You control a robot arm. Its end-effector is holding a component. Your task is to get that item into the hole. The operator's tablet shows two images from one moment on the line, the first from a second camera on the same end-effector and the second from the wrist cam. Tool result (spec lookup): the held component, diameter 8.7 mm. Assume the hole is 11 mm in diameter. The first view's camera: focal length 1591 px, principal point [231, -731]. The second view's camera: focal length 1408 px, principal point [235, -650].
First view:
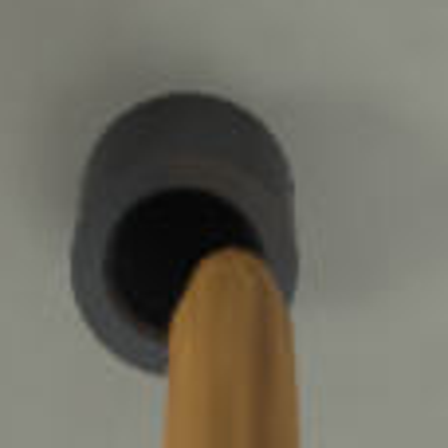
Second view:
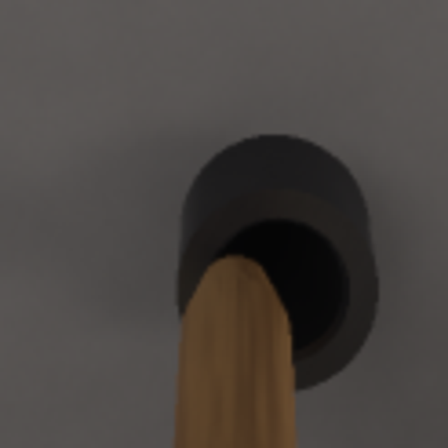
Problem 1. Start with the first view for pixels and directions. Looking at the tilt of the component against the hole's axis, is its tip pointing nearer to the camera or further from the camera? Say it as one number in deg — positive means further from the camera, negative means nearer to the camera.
0
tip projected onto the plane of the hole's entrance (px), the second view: [235, 281]
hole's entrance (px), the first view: [184, 266]
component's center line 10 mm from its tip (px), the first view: [232, 388]
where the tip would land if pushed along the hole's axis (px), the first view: [232, 276]
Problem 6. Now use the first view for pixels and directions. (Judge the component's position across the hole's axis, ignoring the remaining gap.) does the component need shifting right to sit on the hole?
no
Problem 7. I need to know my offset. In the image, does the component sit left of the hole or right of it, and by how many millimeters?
Right of it, 4 mm
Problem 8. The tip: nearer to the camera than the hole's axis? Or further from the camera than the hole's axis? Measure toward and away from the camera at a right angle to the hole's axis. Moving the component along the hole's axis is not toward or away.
further
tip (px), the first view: [232, 289]
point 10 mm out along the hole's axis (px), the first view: [179, 362]
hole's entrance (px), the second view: [277, 290]
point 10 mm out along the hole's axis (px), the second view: [281, 376]
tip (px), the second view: [235, 292]
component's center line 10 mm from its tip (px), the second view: [235, 378]
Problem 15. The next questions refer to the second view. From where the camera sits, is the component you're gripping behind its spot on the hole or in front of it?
In front
